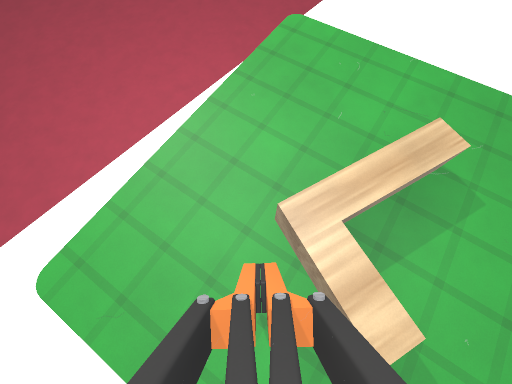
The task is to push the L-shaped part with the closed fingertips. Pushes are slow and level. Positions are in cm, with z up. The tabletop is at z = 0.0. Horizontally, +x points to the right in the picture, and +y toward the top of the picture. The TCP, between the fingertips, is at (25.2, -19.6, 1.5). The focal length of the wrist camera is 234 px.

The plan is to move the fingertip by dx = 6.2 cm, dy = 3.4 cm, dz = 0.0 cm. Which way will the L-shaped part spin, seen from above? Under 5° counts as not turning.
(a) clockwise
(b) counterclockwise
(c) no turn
c

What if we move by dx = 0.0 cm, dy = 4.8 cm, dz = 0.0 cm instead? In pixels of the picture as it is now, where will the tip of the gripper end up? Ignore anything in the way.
(259, 199)
